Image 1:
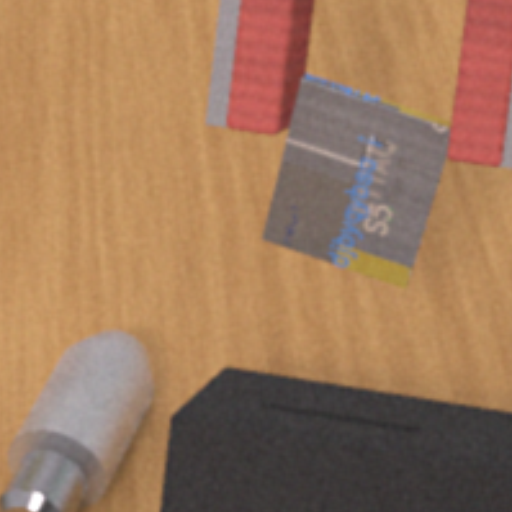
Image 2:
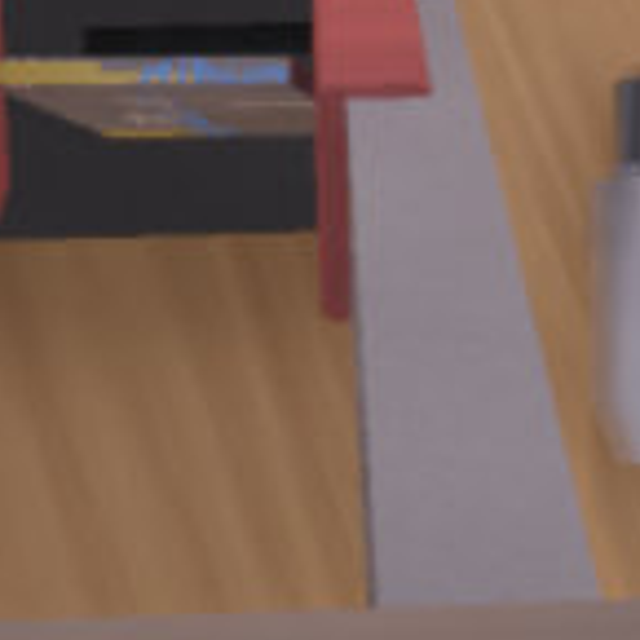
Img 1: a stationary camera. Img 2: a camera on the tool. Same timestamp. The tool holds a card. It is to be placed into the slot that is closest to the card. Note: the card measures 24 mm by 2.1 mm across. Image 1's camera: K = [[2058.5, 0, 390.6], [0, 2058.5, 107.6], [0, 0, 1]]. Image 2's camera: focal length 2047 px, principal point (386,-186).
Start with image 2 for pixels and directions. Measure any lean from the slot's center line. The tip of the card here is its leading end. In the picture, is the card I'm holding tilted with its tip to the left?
No
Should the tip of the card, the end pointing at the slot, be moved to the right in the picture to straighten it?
No
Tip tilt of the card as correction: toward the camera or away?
As correction, the tip should be tilted 27° toward the camera.
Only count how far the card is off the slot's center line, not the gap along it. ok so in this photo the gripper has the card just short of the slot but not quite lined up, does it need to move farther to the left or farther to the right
farther to the left
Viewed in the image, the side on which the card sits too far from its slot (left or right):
Right
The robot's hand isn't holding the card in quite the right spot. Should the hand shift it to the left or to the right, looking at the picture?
It should shift it to the left.
